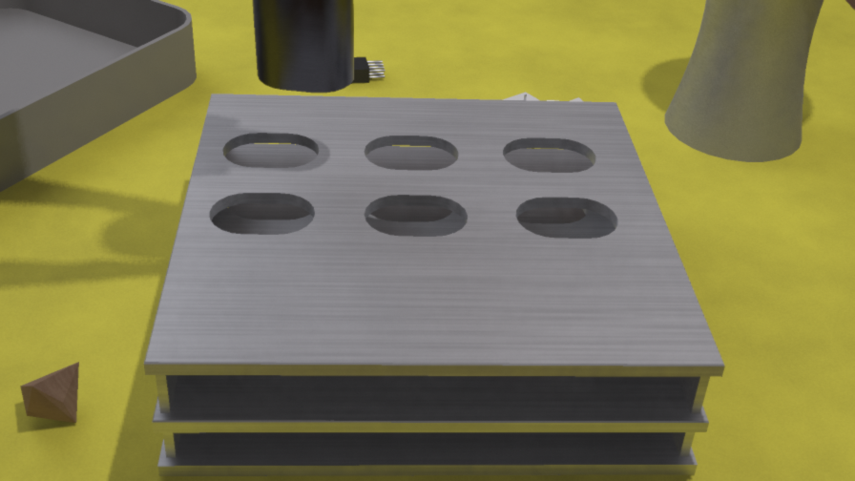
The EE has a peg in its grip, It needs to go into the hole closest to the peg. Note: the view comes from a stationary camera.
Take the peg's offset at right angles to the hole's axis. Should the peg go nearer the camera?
No
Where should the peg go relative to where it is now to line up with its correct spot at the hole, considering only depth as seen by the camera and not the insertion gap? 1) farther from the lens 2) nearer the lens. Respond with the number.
1
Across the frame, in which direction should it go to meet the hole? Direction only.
left
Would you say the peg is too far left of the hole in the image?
No
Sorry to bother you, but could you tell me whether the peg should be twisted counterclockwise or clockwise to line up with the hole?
Counterclockwise
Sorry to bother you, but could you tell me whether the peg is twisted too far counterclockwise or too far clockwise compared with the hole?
Clockwise
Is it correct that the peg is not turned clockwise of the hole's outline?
No
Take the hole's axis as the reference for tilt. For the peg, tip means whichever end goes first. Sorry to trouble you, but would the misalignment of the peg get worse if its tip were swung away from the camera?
Yes
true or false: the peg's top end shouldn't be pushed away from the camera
false
